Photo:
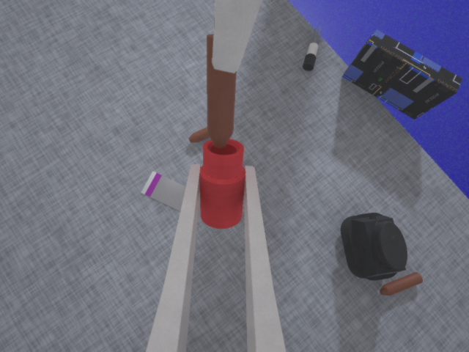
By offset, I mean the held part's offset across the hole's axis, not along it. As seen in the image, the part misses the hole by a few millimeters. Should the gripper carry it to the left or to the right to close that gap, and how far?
To the right, 1.5 mm
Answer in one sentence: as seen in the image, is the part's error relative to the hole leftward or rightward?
Its error is leftward.
